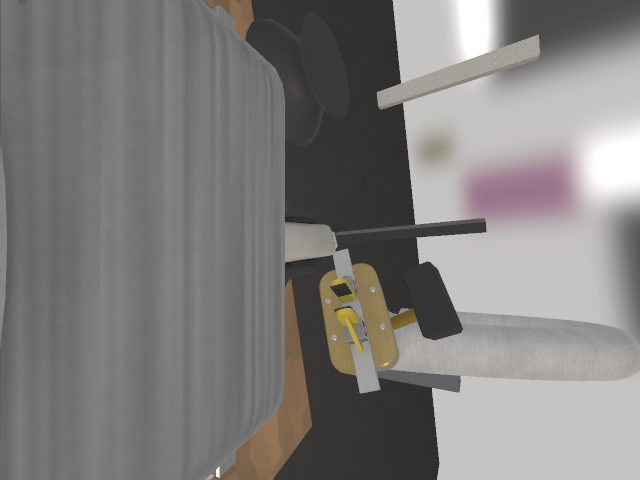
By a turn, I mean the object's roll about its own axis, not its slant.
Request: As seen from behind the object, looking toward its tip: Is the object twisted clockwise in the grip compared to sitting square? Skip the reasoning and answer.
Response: no
